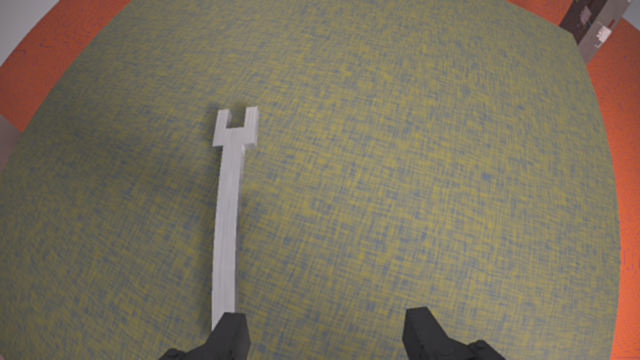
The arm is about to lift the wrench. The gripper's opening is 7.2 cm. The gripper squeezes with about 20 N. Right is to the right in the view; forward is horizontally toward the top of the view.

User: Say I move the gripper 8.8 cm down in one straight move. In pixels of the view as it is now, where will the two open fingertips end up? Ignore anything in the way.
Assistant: (278, 320) and (373, 317)

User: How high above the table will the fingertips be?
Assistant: -1.6 cm

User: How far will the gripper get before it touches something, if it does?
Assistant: About 6.7 cm

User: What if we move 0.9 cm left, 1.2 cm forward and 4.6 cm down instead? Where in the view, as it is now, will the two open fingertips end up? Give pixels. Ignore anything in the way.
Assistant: (252, 303) and (369, 302)

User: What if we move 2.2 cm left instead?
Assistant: (204, 324) and (356, 327)

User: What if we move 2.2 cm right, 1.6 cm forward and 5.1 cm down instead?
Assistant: (303, 299) and (414, 292)

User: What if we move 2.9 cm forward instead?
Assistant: (250, 269) and (401, 264)
